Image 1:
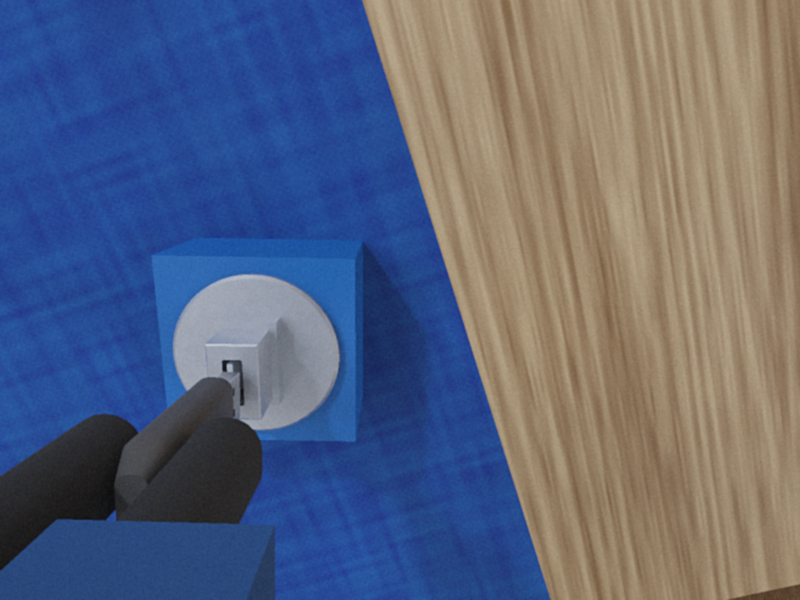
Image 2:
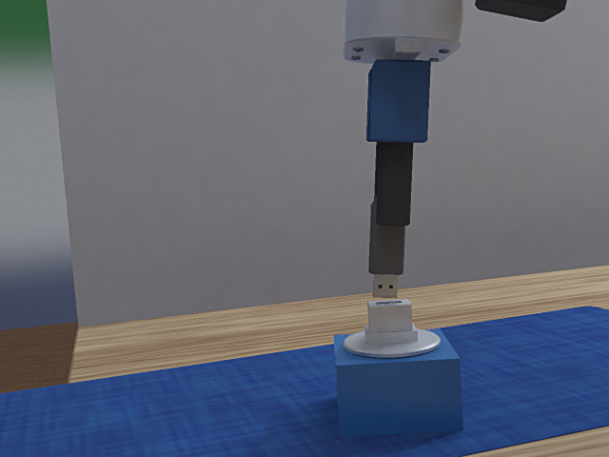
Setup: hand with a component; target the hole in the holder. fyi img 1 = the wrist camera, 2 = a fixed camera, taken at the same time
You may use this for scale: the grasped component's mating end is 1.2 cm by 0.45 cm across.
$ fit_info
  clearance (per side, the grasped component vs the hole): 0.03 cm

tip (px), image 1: (231, 394)
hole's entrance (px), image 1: (233, 383)
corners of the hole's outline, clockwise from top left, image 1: (221, 359), (241, 360), (244, 405), (224, 405)
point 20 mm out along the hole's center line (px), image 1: (205, 419)
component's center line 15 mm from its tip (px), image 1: (211, 417)
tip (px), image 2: (384, 297)
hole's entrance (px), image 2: (388, 302)
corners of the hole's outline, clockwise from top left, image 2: (375, 302), (401, 300), (402, 302), (376, 304)
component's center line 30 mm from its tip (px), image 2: (387, 237)
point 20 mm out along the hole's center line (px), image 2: (386, 262)
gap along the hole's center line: 3 mm
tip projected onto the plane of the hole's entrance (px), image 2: (385, 302)
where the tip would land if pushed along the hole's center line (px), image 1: (234, 389)

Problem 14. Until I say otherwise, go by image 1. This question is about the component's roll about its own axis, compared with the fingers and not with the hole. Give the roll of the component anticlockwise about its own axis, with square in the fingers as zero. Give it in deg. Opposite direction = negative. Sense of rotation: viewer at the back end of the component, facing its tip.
0

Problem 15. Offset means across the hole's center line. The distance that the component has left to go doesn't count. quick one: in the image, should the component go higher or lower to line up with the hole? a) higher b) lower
a

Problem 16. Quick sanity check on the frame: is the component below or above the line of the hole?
Below

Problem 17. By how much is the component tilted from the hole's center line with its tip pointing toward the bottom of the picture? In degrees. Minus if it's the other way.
5

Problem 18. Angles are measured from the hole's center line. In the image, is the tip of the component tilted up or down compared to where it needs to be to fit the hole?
down

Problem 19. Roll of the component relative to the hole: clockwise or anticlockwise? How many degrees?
clockwise, 1 deg

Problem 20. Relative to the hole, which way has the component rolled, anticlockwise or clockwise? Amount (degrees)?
clockwise, 1 deg

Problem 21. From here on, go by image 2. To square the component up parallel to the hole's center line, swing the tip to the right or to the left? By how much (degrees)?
right, 5 deg

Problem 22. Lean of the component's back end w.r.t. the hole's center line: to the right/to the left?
right
